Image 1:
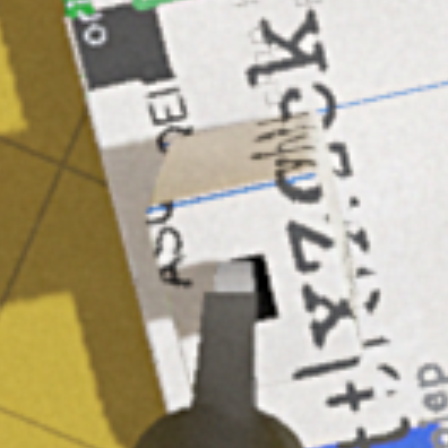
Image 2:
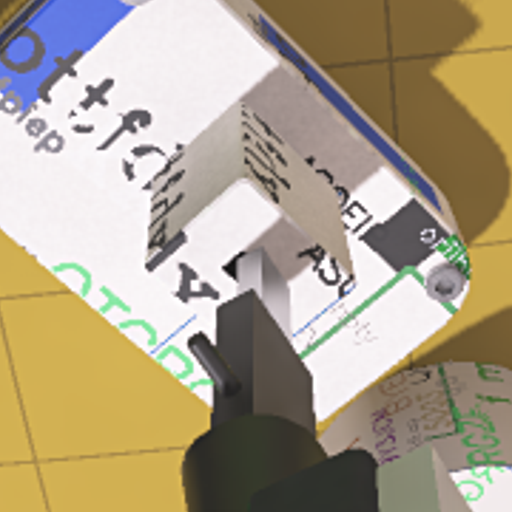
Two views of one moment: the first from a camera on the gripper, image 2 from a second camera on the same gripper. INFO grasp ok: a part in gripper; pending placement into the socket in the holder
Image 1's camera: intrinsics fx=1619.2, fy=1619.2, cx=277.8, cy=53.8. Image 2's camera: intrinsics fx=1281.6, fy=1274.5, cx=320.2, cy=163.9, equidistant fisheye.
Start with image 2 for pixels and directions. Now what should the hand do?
Turn the part 13° counterclockwise, as seen from its rear end. Move the part 1.3 mm left and 0.8 mm away from the camera. Then slide it straight in.
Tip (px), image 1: (235, 293)
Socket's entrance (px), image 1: (254, 289)
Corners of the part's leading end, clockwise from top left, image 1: (217, 260), (253, 260), (253, 326), (217, 326)
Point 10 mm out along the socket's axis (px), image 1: (249, 332)
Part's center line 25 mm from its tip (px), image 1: (226, 424)
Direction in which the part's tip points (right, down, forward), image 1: [0.00, -0.22, 0.97]
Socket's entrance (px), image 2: (251, 276)
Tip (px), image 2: (263, 272)
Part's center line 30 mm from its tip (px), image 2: (266, 436)
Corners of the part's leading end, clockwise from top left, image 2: (236, 257), (262, 244), (290, 287), (265, 300)
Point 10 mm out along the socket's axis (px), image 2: (255, 324)
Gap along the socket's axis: 0.8 mm
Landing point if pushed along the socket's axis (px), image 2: (263, 269)
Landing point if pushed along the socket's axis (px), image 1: (236, 290)
